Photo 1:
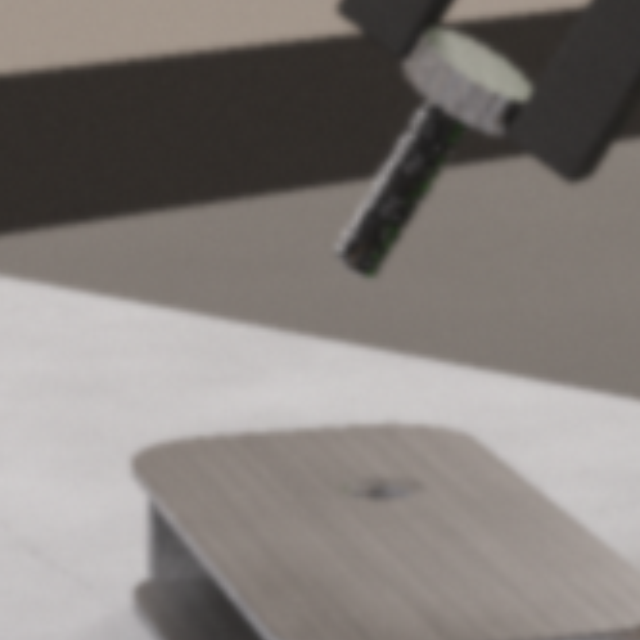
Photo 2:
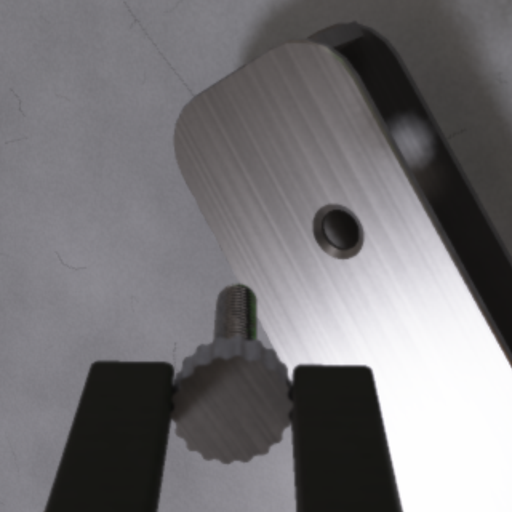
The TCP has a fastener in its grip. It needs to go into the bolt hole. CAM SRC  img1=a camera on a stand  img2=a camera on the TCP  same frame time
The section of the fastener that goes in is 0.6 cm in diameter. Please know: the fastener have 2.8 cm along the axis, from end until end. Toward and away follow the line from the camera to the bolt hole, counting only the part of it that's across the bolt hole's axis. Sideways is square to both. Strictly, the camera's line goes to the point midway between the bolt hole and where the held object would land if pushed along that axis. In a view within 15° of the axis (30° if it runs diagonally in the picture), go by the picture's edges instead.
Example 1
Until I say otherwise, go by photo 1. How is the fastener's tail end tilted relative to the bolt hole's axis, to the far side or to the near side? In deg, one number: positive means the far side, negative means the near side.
-12
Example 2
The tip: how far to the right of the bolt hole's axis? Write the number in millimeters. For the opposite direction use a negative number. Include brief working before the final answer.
Tip at (353, 264), bolt hole at (382, 488)
Gap along the axis ≈ 26.1 mm
Pushed straight in, it lands at (354, 490)
Its miss has a component of 28.5 px left
Scale that way ≈ 8.81 px/mm
Offset = 28.5 / 8.81 = 3.2 mm
Final answer: -3.2
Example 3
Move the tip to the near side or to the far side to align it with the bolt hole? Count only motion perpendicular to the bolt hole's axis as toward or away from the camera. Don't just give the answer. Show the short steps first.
Photo 1: tip at (353, 264), bolt hole at (382, 488)
Photo 2: tip at (236, 301), bolt hole at (337, 231)
Let g be the gap along the axis, d the offset away from photo 1's camera, and s the offset to the right in photo 1
s ≈ -3.2 mm
In photo 1 it looks 25.2 mm out along the axis: 0.97 g + 0.24 d = 25.2
In photo 2 it looks -0.7 mm across the axis (down is positive): -0.92 d + 0.39 s = -0.7
Solving: g = 26.1 mm, d = -0.6 mm
Final answer: Far side
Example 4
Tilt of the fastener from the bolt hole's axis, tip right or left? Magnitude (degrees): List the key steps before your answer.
Tip at (353, 264)
20 mm back along its center line: (444, 121)
If it were straight, that would be at (352, 89)
The difference has a component of 91.3 px right
At about 8.94 px/mm, that's 91.3 / 8.94 = 10.2 mm
Its tail end leans asin(10.2 / 20) = 31° that way, so its tip points left
Final answer: 31 deg left
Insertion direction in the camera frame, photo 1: [-0.01, 0.99, 0.11]
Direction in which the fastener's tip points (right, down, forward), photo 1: [-0.53, 0.82, 0.22]
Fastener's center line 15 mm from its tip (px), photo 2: (234, 354)
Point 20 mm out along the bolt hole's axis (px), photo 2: (275, 278)
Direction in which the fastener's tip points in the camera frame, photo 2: [-0.08, -0.22, 0.97]
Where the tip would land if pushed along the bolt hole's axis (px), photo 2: (323, 237)
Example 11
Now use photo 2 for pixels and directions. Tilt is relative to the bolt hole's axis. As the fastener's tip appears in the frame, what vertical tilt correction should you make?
Tip tilted down
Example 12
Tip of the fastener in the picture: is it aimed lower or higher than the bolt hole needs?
higher
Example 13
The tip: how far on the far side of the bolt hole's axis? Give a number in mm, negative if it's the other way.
3.2
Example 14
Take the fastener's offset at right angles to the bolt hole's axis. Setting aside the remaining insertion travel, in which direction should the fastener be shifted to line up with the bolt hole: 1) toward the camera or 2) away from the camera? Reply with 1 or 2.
1
